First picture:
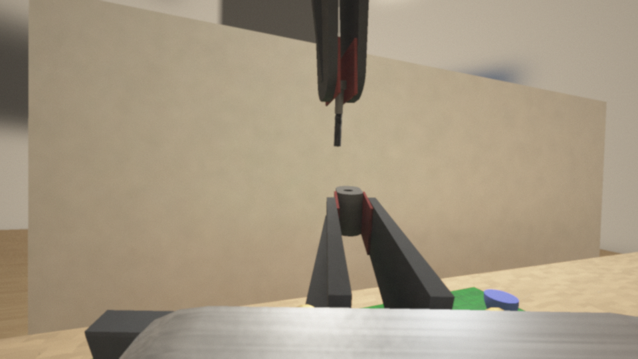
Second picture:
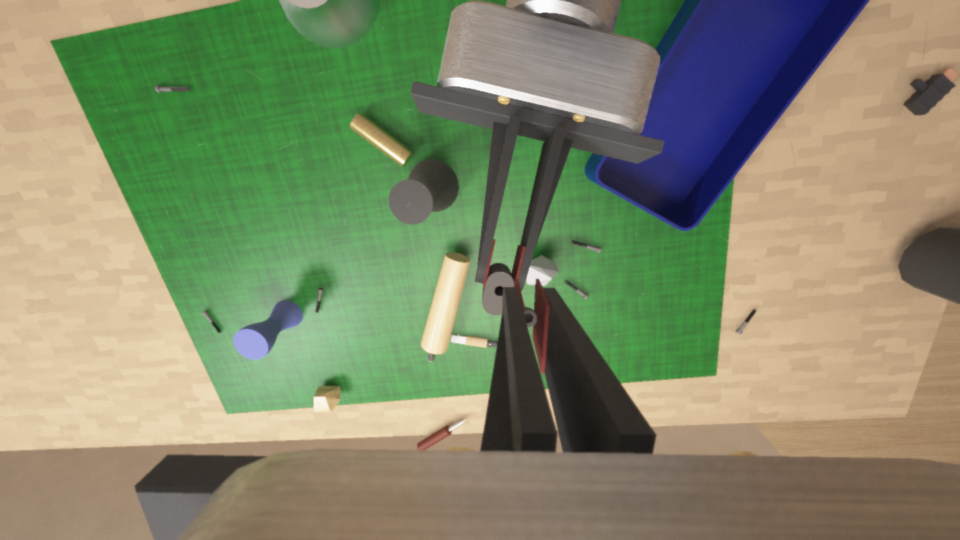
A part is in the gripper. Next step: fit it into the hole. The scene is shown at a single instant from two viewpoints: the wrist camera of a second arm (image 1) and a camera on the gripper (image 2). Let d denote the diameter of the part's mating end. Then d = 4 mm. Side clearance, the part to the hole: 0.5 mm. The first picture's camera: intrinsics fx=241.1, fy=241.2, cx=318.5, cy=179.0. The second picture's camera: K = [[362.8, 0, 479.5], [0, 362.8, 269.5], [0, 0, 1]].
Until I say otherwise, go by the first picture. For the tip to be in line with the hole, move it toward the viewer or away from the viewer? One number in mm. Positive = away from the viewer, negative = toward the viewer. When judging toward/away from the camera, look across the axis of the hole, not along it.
2.4
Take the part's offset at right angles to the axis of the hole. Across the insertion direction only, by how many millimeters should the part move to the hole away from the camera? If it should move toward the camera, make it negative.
+2.4 mm
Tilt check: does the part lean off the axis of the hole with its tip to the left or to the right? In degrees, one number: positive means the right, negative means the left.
-1
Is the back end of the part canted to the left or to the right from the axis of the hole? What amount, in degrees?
Right, 1°
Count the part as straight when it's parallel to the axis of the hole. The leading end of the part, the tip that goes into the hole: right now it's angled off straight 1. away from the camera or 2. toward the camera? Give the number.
1
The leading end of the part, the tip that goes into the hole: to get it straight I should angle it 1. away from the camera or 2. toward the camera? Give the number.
2
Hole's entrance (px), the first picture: (348,190)
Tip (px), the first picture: (337,146)
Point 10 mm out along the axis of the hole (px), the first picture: (348,171)
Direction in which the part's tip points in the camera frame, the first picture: [-0.02, 0.95, 0.33]
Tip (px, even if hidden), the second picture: (517,304)
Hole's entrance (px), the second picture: (499,291)
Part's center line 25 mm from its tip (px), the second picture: (526,315)
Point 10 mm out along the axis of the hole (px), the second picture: (500,297)
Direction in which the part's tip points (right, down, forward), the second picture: [-0.01, -0.05, 1.00]
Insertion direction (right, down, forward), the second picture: [0.02, -0.21, 0.98]
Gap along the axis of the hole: 22.6 mm
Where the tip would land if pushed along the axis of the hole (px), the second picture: (513,290)
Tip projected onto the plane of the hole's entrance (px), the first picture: (336,191)
